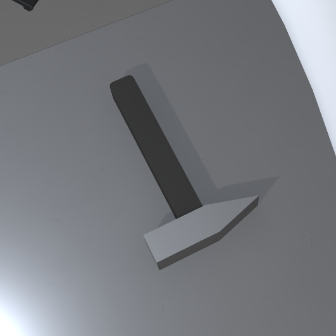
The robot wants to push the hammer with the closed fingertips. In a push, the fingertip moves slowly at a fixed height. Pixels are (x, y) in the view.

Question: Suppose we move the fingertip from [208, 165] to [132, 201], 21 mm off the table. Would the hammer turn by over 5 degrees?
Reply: Yes
